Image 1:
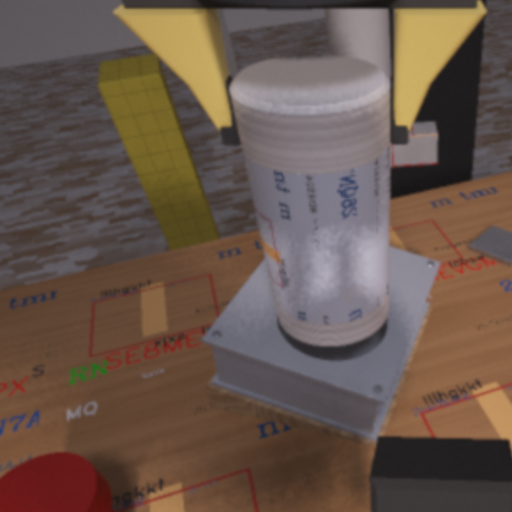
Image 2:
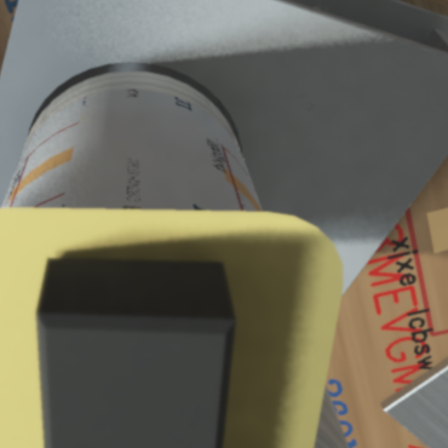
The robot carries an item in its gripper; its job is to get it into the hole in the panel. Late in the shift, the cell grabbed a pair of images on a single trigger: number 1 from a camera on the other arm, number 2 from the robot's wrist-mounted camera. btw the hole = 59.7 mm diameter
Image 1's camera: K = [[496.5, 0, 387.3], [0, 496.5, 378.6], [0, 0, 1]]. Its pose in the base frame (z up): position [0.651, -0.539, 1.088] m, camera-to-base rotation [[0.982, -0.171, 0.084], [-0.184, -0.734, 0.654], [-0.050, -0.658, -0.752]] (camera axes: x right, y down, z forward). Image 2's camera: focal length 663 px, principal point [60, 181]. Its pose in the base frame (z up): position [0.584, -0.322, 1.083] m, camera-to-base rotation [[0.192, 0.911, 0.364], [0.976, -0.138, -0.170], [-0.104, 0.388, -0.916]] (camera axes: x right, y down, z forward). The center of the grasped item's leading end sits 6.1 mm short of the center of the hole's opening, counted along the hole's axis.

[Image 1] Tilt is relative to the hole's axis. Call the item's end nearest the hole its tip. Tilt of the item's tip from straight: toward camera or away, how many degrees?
Toward, 4°
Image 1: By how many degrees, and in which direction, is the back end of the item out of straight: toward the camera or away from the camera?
4°, away from the camera
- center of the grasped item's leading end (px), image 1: [333, 310]
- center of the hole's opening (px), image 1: [333, 318]
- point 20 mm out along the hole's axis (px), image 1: [335, 290]
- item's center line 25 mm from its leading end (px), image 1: [329, 271]
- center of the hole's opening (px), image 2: [131, 161]
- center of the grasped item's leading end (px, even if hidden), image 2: [129, 173]
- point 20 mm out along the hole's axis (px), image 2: [125, 203]
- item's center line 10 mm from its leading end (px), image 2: [129, 190]
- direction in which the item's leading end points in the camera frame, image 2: [0.10, -0.44, 0.89]
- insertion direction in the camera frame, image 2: [0.16, -0.55, 0.82]
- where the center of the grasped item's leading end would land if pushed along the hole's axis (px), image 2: [131, 161]
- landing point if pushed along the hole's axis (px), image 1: [333, 318]
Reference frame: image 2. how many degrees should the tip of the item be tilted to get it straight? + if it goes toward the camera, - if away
+8°
